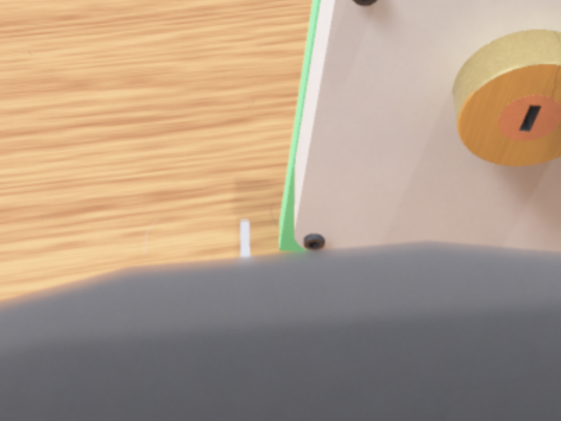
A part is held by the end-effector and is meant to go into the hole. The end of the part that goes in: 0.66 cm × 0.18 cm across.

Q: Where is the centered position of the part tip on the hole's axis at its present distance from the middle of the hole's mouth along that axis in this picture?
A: (535, 141)
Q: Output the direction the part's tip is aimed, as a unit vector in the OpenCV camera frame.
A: [0.00, -0.80, 0.60]
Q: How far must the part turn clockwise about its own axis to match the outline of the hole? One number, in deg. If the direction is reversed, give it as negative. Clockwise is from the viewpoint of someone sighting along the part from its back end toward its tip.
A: 3
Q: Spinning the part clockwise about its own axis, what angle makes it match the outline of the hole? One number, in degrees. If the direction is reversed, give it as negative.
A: 3
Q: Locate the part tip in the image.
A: (244, 221)
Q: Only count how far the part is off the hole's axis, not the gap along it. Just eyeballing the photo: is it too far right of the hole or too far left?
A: It's too far left.
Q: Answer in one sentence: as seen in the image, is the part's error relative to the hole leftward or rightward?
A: Its error is leftward.
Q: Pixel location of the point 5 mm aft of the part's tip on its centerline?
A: (244, 238)
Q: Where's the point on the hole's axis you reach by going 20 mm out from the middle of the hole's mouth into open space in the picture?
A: (546, 190)
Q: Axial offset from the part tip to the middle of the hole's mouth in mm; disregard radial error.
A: 6.6 mm
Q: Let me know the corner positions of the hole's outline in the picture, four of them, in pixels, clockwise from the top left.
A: (529, 104), (541, 105), (530, 131), (518, 130)
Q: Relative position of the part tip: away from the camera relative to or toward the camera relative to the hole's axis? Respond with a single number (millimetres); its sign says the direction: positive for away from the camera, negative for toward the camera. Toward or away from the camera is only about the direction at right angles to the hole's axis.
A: 17.9
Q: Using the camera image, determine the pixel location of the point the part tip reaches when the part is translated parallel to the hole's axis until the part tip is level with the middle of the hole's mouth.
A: (245, 199)
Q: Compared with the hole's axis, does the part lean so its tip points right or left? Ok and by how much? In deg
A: 3° left
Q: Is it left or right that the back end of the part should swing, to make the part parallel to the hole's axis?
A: Left
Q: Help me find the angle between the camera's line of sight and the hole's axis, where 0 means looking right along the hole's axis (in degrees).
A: 45
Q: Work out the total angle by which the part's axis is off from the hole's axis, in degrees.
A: 4
